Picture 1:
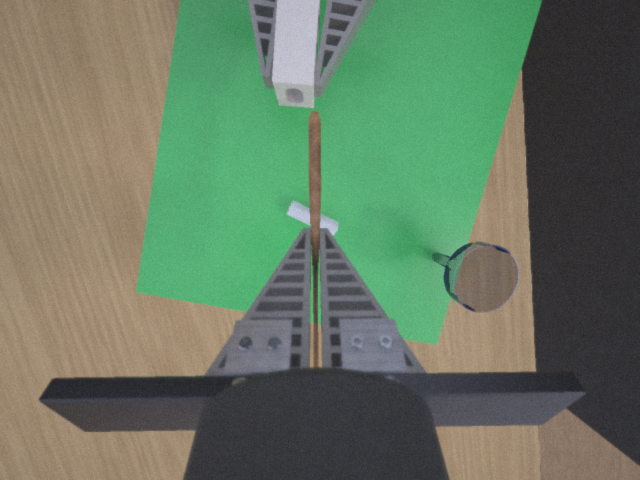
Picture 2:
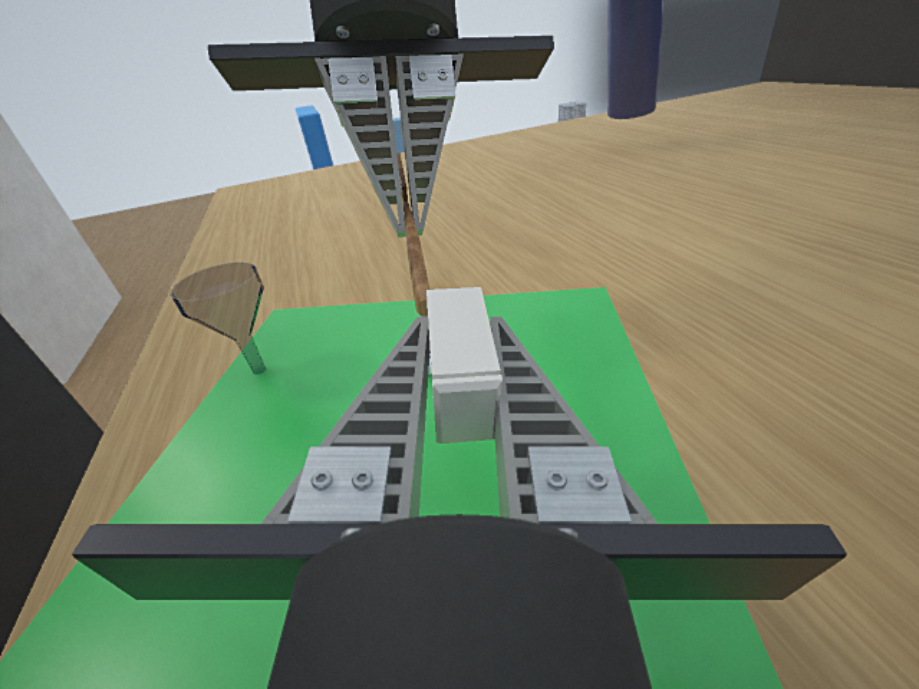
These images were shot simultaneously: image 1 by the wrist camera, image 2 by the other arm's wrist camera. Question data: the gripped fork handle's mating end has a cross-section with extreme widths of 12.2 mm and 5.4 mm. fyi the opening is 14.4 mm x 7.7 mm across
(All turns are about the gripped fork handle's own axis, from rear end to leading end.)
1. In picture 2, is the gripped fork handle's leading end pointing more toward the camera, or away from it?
toward
